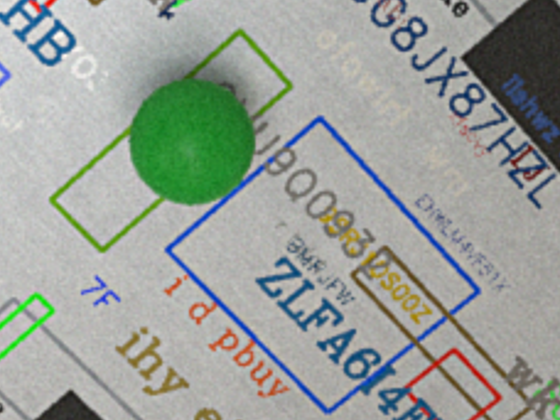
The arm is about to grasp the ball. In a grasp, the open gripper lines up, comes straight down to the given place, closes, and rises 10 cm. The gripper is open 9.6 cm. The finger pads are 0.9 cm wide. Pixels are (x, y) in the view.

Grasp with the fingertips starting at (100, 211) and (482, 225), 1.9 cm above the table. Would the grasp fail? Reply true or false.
true
